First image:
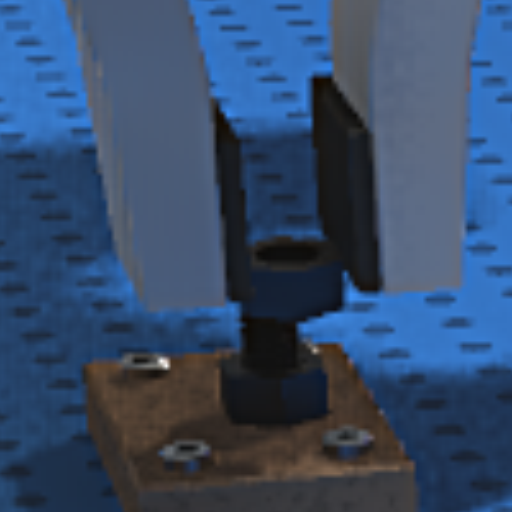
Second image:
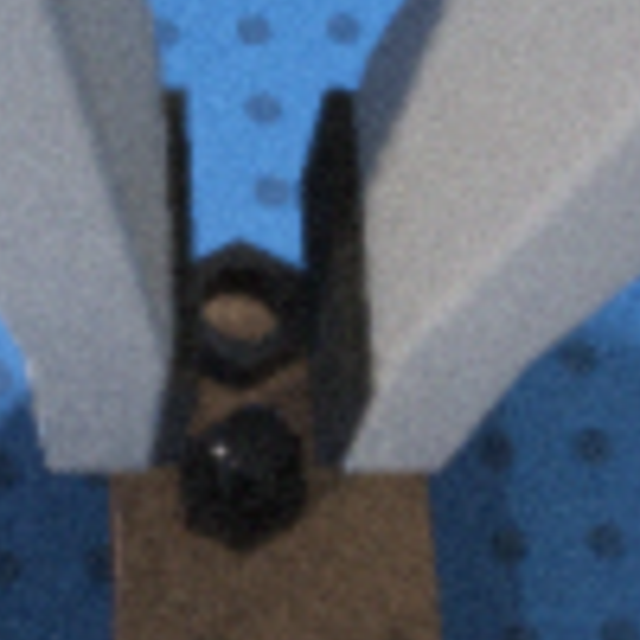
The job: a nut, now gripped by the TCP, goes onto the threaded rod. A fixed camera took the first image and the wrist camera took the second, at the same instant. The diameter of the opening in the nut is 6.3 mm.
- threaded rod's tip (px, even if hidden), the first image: [266, 291]
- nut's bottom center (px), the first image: [291, 304]
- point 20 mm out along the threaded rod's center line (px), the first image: [252, 88]
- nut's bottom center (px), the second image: [236, 331]
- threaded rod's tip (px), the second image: [254, 437]
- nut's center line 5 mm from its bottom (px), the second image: [243, 301]
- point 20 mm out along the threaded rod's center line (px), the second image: [286, 326]
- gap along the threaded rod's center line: 1.1 mm
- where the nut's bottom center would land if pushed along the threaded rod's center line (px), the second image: [235, 337]
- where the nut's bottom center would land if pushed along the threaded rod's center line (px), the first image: [292, 316]
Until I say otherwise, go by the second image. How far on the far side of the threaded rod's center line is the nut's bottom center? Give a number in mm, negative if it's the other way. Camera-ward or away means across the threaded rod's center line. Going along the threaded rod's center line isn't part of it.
+7.7
